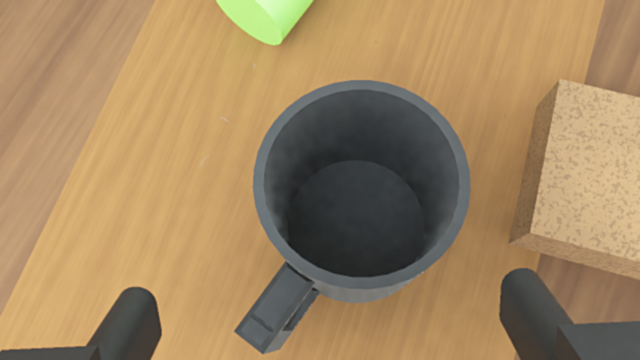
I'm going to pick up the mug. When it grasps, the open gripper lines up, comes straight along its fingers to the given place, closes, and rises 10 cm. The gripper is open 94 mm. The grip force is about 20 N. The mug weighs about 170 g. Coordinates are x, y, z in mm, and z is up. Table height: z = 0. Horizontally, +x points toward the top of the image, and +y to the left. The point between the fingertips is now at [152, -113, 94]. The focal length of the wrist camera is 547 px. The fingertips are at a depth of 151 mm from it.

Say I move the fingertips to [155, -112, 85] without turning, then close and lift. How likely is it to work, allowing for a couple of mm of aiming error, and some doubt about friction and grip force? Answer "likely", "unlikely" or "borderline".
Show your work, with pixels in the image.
Open fingertips: [167, 305] and [486, 290]
Their height above the table: 85 mm
Way in: clear.
Between the pads: nothing. They close 3 mm short of it.
Answer: unlikely

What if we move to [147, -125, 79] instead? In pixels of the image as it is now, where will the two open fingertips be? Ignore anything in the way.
[213, 332] and [527, 318]
